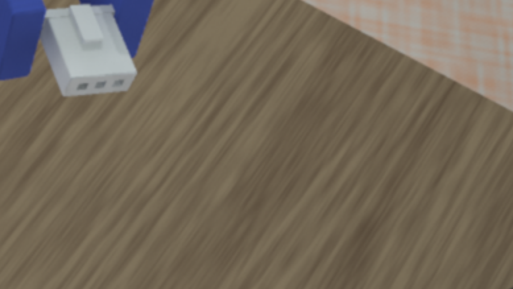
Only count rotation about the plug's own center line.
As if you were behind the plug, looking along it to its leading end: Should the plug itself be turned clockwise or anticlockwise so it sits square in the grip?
clockwise
